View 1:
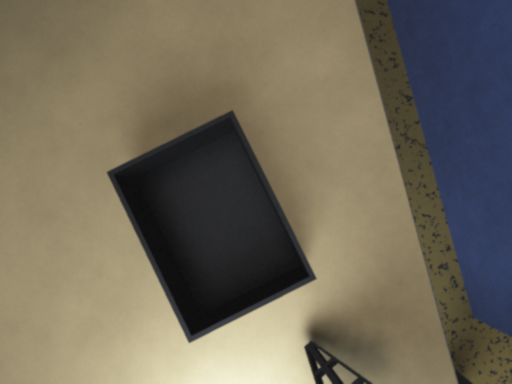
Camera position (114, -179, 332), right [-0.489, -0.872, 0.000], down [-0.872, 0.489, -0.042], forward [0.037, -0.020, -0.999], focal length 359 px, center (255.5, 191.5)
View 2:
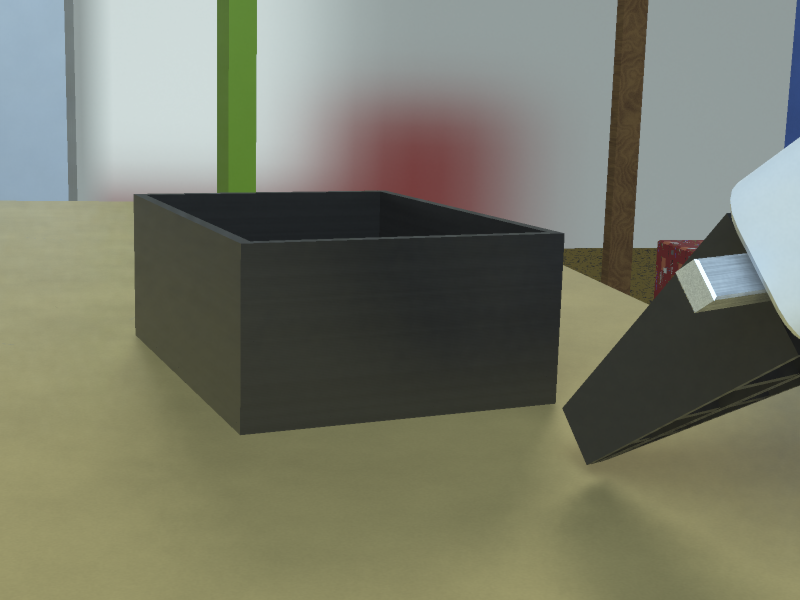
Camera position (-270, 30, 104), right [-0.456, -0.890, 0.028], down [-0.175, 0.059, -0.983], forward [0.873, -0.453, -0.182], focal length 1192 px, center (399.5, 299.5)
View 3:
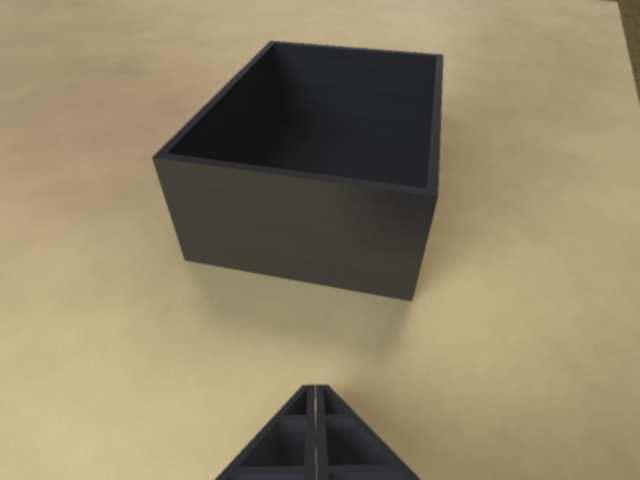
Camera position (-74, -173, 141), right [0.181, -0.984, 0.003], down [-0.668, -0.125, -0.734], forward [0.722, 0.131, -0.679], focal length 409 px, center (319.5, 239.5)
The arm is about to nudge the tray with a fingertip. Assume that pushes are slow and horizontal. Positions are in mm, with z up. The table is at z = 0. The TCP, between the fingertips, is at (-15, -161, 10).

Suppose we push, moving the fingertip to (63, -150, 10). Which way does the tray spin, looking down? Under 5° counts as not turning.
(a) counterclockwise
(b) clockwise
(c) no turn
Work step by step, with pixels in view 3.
The push goes from (315, 409) to (323, 243).
In view 3, it goes mostly up.
The center of mass is at (327, 158). Projected to the push's height, it's at (327, 175).
The push's line passes through the center of mass.
Pushing up, through the center of mass, slides it with almost no turn.
Answer: c
